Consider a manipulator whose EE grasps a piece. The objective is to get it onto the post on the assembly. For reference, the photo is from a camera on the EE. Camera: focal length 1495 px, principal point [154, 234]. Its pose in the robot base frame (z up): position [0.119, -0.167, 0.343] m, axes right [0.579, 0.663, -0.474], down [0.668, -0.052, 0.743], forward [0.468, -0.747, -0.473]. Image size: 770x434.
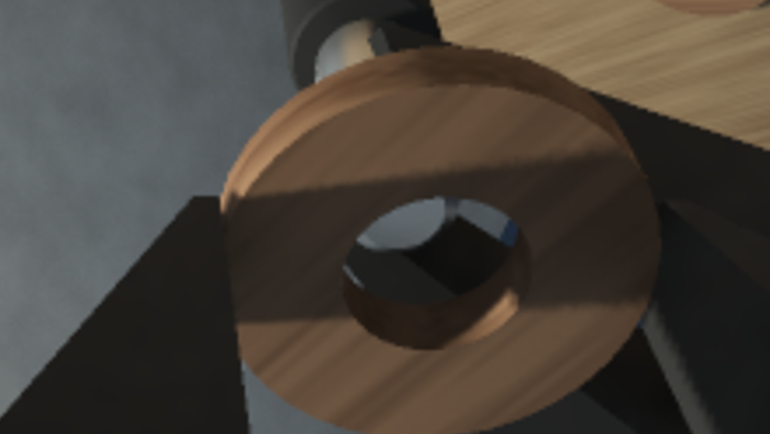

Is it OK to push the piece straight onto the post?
Yes. It's lined up and straight, so guide it straight on.
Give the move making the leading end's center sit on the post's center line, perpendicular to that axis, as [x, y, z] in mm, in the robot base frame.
[-2.7, -1.2, 0.8]
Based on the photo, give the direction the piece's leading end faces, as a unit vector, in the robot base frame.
[0.00, -0.58, -0.82]
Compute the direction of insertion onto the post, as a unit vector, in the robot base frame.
[0.00, -0.57, -0.82]
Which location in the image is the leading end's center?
[425, 232]
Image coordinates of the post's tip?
[401, 213]
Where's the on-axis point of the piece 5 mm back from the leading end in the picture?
[432, 258]
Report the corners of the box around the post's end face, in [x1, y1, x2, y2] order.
[358, 177, 444, 248]
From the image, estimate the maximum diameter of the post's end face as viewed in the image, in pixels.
88 px
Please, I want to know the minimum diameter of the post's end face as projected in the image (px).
70 px
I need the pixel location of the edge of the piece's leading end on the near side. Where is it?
[384, 53]
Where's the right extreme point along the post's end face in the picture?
[444, 203]
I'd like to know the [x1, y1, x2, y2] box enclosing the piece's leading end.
[216, 45, 640, 391]
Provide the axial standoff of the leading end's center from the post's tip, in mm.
1.8 mm
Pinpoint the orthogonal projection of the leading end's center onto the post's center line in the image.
[403, 222]
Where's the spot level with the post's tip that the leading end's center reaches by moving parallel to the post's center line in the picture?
[423, 223]
